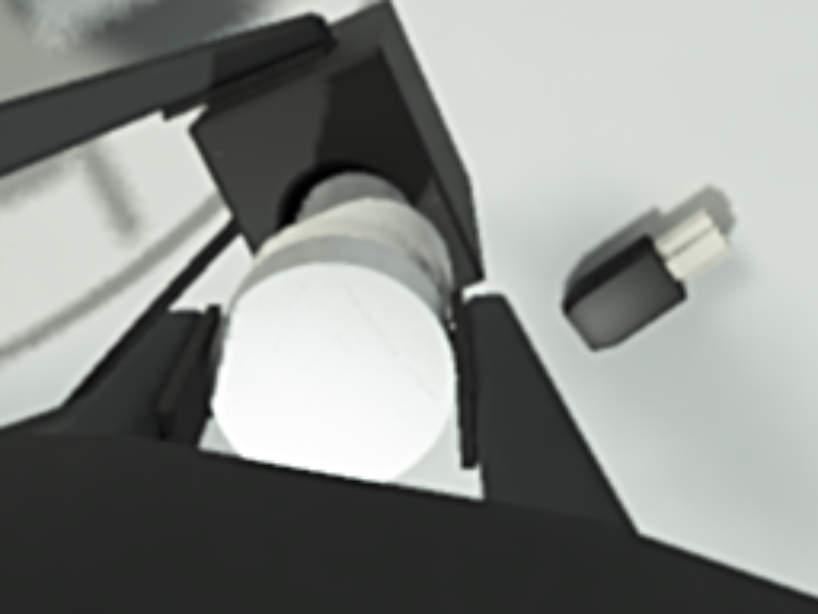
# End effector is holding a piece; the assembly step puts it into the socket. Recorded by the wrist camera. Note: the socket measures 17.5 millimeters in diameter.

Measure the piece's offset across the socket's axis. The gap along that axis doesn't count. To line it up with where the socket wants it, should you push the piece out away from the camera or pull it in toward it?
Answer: Push out

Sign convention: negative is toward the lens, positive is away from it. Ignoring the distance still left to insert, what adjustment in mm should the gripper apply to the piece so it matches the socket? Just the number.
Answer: 1.8

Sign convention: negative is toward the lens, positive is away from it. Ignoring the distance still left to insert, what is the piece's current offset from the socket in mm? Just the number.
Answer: -1.8

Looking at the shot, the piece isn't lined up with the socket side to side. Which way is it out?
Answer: Right

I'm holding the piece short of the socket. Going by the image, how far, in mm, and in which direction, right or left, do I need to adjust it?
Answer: 2.2 mm, left
